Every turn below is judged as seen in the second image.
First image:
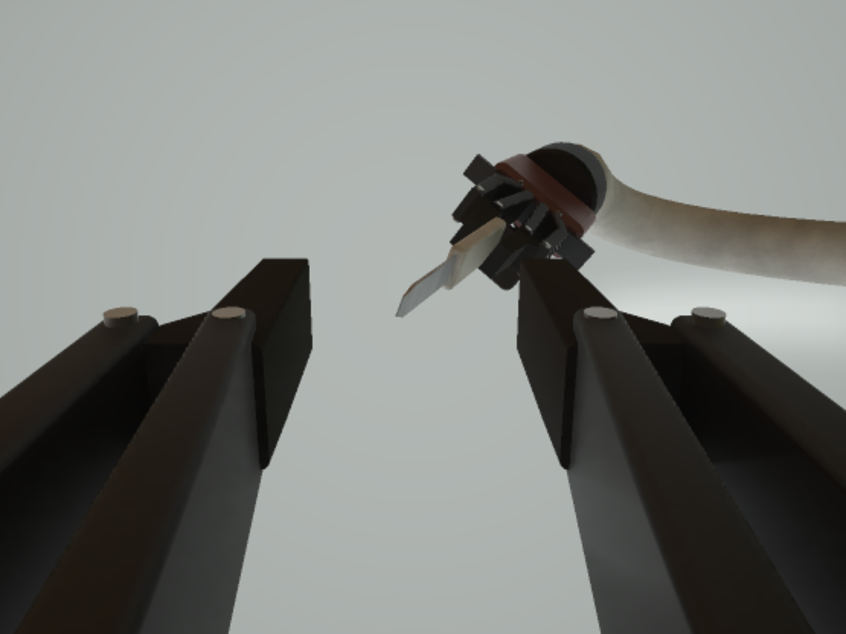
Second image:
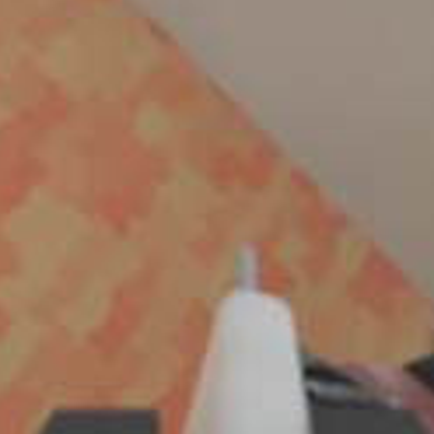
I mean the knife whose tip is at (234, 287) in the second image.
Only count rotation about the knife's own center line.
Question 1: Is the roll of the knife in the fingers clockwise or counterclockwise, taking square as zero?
Clockwise
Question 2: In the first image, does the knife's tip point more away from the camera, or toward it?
Toward
